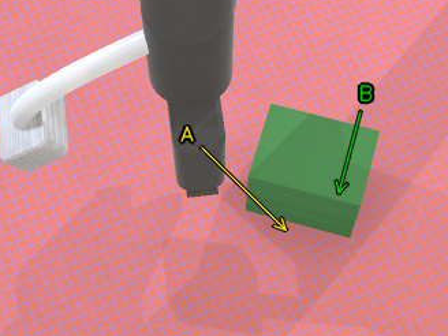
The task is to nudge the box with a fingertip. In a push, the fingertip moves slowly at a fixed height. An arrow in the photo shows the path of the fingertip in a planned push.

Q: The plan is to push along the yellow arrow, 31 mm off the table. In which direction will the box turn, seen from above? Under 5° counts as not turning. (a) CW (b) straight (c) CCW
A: c
